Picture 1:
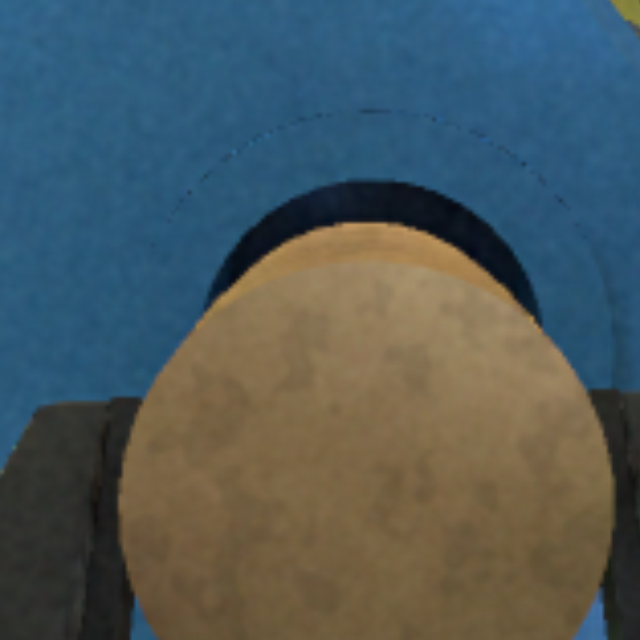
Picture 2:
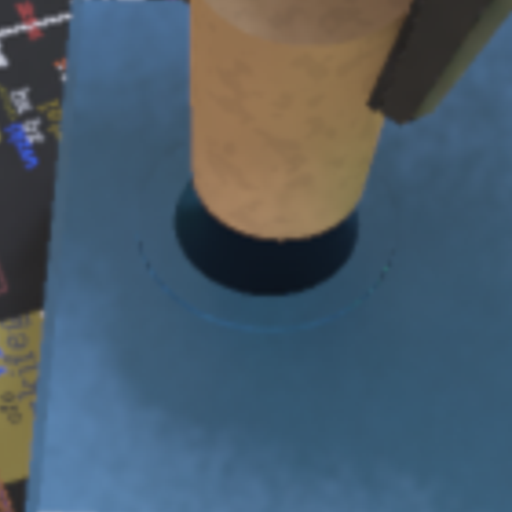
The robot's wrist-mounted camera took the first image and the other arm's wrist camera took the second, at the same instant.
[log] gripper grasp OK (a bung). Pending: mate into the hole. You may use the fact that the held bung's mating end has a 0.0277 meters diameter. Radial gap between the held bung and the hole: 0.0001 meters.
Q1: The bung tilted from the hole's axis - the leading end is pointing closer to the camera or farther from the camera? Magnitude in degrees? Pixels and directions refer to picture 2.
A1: Closer, 1 deg

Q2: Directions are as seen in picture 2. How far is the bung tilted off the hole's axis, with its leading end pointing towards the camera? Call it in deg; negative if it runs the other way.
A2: 1

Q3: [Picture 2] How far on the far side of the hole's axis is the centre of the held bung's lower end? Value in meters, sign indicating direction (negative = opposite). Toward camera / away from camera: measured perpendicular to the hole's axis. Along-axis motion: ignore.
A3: 0.0006

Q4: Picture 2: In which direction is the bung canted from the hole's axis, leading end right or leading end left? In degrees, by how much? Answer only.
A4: 0 deg
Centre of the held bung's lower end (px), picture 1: (365, 386)
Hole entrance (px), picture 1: (371, 351)
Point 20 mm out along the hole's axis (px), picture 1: (370, 393)
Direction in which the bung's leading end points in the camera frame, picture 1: [-0.04, -0.01, 1.00]
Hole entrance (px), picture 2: (266, 222)
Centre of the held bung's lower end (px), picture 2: (278, 171)
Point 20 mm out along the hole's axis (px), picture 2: (277, 133)
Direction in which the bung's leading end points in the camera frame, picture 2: [0.04, 0.49, 0.87]
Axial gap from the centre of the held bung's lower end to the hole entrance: 0.0112 m
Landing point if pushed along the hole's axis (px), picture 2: (272, 219)
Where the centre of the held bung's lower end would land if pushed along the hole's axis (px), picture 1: (366, 363)

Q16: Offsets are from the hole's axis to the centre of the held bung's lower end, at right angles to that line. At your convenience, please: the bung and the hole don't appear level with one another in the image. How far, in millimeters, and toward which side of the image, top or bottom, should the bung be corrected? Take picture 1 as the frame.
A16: Toward the top, 0.9 mm

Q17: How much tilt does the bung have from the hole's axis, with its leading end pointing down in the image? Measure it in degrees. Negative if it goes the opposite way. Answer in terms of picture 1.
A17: -1
